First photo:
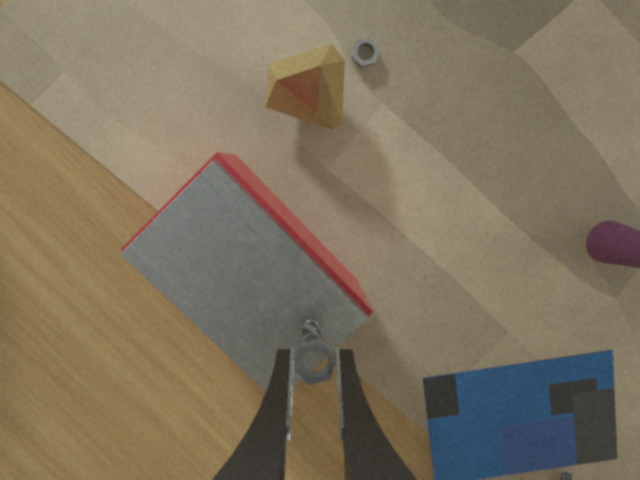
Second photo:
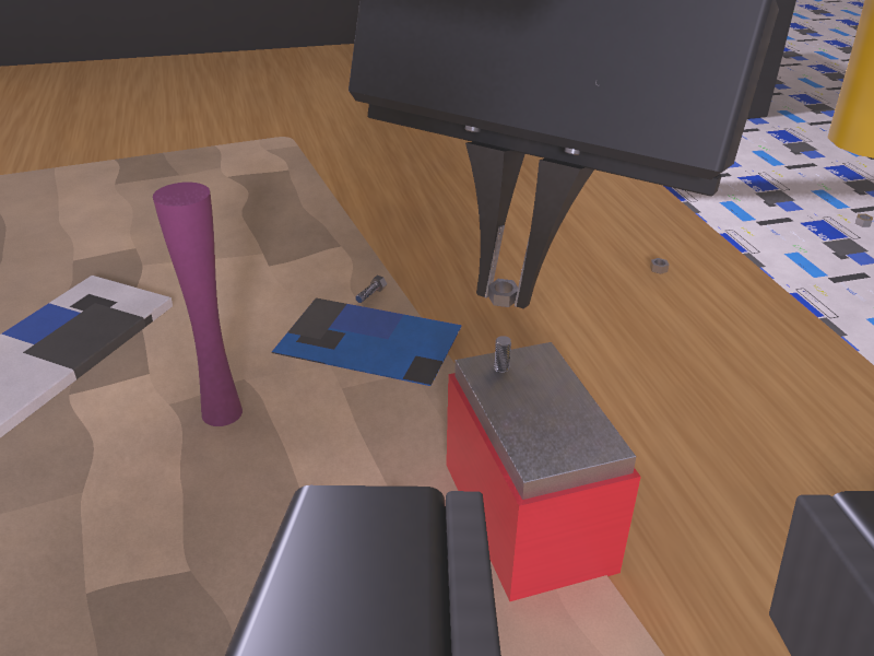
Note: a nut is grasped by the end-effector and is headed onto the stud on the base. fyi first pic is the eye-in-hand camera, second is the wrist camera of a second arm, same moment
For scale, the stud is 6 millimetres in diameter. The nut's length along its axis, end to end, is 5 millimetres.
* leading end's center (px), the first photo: (314, 358)
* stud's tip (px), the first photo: (312, 342)
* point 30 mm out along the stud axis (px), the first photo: (315, 386)
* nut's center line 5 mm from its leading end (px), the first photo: (314, 363)
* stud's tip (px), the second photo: (503, 340)
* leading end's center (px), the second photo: (503, 298)
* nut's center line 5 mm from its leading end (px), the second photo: (503, 287)
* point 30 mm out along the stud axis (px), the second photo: (508, 271)
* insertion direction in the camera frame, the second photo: [-0.02, 0.82, 0.57]
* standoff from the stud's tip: 20.3 mm
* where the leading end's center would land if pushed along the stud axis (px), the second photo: (500, 344)
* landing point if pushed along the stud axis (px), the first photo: (312, 332)
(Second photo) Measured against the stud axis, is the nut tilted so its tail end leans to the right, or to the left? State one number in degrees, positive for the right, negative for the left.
0
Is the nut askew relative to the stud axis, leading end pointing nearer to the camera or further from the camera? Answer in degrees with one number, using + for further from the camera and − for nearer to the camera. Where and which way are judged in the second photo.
6
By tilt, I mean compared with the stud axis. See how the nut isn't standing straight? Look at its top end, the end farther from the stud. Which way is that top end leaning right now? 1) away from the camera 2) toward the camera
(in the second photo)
2
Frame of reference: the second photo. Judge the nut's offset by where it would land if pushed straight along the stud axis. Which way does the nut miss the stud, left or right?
left
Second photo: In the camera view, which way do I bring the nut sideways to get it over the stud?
To the right
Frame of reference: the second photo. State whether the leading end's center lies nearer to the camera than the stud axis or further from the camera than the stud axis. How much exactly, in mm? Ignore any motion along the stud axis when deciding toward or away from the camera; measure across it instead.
3.0 mm nearer
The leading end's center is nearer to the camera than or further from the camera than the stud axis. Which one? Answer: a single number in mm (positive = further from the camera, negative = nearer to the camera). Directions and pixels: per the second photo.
-3.0
